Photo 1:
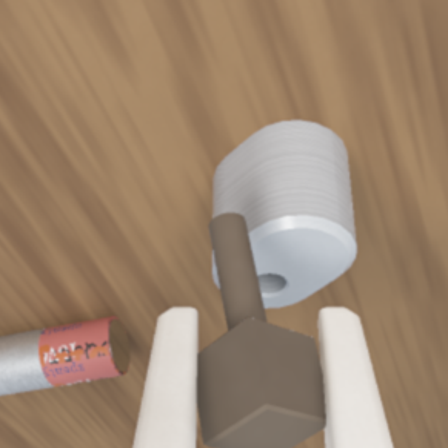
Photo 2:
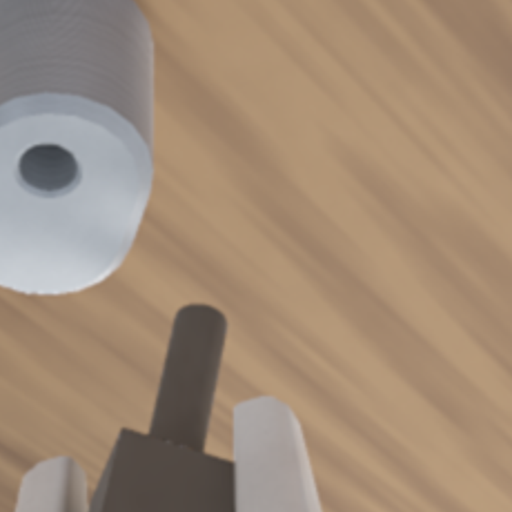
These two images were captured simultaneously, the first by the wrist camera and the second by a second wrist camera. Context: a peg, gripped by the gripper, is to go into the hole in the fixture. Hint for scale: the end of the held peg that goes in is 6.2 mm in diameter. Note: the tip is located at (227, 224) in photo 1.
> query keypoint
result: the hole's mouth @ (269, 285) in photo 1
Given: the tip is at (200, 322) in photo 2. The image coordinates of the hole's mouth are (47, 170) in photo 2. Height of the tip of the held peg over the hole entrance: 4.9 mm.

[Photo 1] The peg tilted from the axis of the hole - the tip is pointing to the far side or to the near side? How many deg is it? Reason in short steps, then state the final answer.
If it were straight, the peg would be seen about 50° from end-on
It's seen about 53° from end-on
Its back end leans 53 - 50 = 3° to the far side, so its tip points to the near side
So: 3 deg to the near side

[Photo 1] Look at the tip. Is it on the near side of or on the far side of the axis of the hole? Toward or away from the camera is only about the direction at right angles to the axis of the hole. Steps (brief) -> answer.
Photo 1: tip at (227, 224), hole at (269, 285)
Photo 2: tip at (200, 322), hole at (47, 170)
Let g be the gap along the axis, d the offset away from photo 1's camera, and s the offset to the right in photo 1
s ≈ -7.1 mm
In photo 1 it looks -10.2 mm out along the axis: 0.8 g + 0.6 d + 0.01 s = -10.2
In photo 2 it looks 15.4 mm out along the axis: 0.62 g - 0.65 d + 0.43 s = 15.4
Solving: g = 5.0 mm, d = -23.6 mm
So: Near side

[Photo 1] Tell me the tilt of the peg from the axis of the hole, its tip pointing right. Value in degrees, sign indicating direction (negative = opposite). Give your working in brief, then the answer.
Tip at (227, 224)
30 mm back along its center line: (259, 385)
If it were straight, that would be at (227, 381)
The difference has a component of 31.8 px right
At about 6.85 px/mm, that's 31.8 / 6.85 = 4.6 mm
Its back end leans asin(4.6 / 30) = 9° that way, so its tip points left
So: -9
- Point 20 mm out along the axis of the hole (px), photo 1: (272, 377)
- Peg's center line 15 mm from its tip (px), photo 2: (180, 421)
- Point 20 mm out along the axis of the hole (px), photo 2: (37, 300)
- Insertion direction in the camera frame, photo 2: [0.02, -0.76, 0.65]
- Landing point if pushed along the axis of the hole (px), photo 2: (200, 293)
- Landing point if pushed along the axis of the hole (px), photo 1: (227, 201)

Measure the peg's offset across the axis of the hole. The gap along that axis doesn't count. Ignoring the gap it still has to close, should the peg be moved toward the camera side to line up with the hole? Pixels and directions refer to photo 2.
Yes

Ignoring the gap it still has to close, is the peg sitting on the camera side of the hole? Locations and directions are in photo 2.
No
